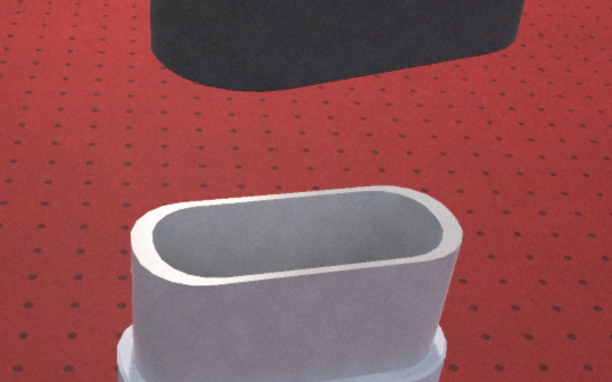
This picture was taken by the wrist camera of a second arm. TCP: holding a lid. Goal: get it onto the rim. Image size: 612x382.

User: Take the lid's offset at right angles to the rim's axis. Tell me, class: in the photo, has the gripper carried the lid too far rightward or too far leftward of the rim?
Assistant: It has carried it too far rightward.

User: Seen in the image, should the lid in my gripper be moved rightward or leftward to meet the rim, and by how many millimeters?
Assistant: Leftward, 2.1 mm

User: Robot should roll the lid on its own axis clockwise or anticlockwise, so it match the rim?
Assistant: clockwise

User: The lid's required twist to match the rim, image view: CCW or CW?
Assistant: CW

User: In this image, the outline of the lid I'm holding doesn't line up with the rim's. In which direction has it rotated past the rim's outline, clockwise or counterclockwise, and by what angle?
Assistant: Counterclockwise, 13°.

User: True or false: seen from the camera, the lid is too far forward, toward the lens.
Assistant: False

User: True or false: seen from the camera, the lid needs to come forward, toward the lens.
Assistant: True

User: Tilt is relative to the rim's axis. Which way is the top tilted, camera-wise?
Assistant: Away from the camera.

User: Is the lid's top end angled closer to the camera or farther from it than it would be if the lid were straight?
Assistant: It's angled farther from the camera.

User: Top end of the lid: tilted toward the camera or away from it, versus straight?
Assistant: Away
